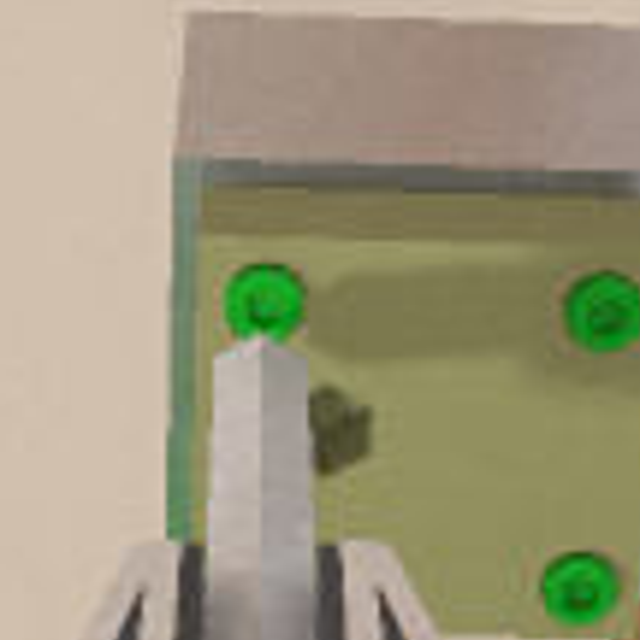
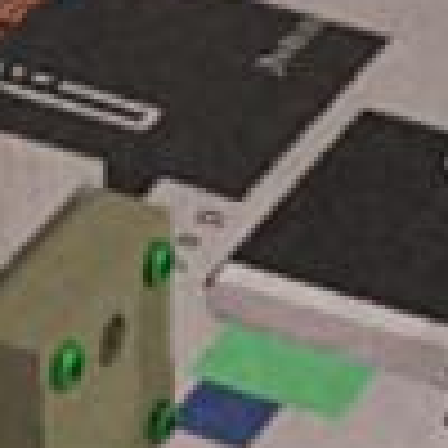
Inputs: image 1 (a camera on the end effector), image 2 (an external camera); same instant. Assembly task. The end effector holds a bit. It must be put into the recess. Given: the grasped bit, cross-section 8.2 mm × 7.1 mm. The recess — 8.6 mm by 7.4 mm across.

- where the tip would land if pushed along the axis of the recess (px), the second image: (145, 269)
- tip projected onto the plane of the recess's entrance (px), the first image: (260, 324)
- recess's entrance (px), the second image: (113, 341)
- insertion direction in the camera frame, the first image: [0.00, -0.33, 0.94]
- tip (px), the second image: (218, 290)
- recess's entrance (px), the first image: (326, 433)
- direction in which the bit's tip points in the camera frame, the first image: [0.00, -0.33, 0.94]
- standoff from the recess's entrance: 11.1 mm

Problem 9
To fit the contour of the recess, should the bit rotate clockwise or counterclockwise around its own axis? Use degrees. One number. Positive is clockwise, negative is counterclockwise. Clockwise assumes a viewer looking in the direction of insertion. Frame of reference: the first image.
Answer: +2
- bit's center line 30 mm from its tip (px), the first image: (260, 556)
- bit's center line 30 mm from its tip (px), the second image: (420, 350)
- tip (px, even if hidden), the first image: (260, 378)

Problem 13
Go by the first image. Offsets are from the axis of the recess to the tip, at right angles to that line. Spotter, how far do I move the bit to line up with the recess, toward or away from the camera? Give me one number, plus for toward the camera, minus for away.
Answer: -10.1 mm

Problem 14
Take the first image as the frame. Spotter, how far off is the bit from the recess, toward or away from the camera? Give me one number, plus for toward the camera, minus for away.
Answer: +10.1 mm

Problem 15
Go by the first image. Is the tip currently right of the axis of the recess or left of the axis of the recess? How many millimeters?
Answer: left, 5.2 mm

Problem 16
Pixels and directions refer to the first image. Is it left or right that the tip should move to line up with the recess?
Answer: right
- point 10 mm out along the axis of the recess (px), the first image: (329, 485)
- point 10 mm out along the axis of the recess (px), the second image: (178, 361)
